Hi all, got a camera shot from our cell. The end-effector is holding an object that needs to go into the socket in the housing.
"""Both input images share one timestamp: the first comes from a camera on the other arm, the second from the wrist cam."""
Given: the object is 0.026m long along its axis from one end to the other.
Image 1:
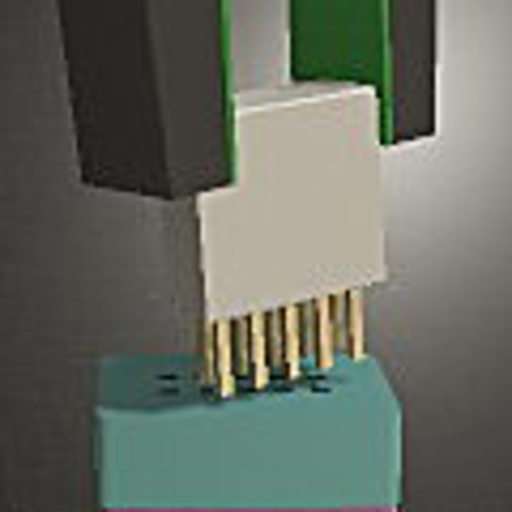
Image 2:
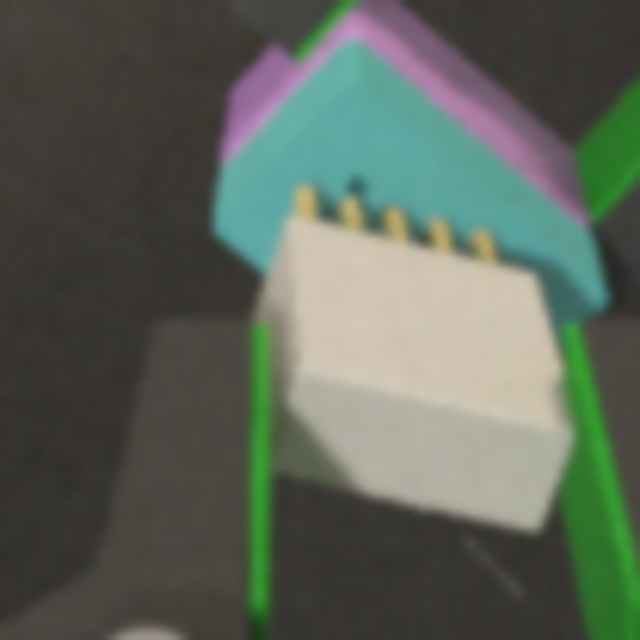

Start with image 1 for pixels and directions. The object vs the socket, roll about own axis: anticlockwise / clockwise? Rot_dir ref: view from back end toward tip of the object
Anticlockwise
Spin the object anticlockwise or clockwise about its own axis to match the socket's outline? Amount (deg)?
25° clockwise
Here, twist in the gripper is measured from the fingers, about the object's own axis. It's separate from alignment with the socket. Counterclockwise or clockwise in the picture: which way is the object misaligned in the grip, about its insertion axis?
clockwise
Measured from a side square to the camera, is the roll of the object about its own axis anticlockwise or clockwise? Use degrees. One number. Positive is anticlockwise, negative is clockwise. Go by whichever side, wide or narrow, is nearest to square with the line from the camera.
29
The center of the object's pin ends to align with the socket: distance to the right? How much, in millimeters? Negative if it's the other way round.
-3.6
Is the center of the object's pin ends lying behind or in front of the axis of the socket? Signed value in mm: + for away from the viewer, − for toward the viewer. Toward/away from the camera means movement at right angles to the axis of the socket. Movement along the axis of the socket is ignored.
-0.7
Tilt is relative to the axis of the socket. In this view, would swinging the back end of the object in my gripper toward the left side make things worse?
Yes
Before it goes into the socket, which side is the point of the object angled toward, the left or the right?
It's angled toward the right.
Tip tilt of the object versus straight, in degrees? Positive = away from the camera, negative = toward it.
+2°
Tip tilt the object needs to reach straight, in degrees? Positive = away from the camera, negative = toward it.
-2°
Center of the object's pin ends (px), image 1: [282, 369]
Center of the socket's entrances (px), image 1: [243, 383]
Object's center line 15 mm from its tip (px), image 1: [271, 213]
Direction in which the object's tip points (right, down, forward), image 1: [0.08, 0.98, 0.19]
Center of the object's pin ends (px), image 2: [385, 235]
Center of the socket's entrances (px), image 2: [409, 260]
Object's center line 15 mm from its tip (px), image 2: [405, 351]
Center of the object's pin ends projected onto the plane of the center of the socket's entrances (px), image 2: [384, 224]
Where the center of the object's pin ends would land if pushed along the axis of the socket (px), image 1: [282, 386]
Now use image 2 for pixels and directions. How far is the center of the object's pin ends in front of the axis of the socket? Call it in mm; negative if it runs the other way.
3.2
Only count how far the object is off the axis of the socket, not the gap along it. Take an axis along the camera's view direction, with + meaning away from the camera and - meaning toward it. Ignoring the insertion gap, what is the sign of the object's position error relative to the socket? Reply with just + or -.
-
